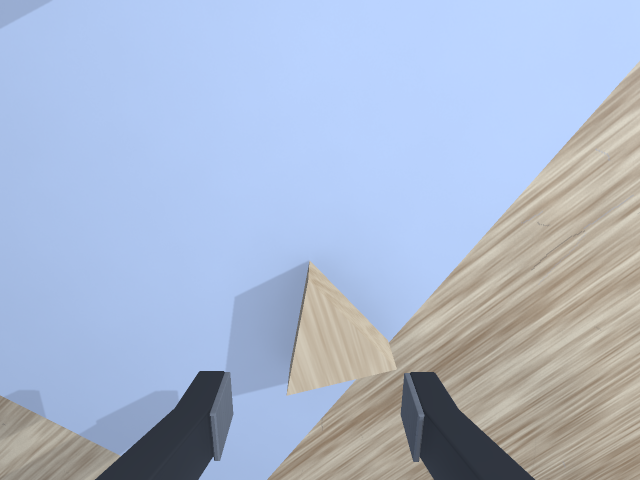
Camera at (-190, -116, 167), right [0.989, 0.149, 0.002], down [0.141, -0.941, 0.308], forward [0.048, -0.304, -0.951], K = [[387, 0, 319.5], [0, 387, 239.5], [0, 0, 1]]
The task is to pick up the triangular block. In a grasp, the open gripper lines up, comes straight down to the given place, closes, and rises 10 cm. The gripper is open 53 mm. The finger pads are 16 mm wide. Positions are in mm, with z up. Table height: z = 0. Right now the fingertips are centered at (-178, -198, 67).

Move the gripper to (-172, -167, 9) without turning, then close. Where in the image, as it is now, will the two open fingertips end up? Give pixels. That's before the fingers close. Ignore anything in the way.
(279, 244) and (402, 245)

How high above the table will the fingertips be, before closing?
9 mm

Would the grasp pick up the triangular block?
No

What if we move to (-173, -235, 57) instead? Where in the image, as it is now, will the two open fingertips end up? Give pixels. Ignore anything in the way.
(242, 458) and (387, 459)
